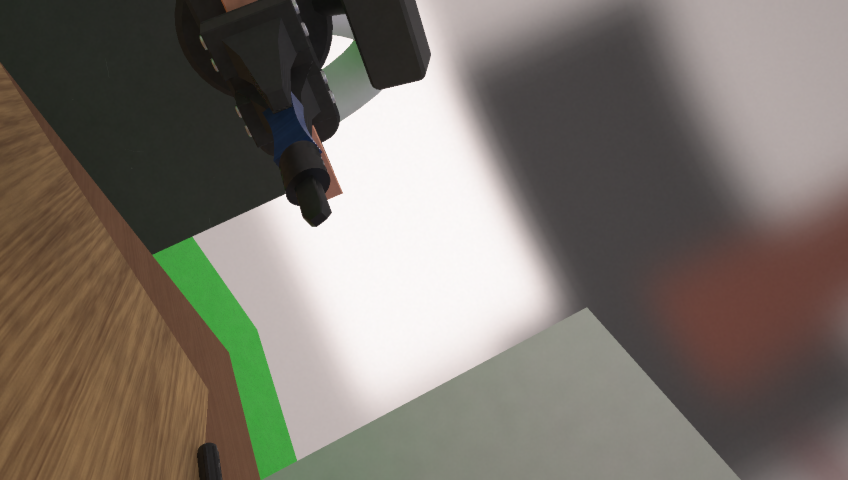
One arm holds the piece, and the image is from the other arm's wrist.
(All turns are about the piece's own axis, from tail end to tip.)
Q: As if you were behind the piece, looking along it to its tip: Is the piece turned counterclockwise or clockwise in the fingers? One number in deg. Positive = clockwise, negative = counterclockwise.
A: 15.8

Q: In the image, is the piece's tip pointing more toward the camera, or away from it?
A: toward
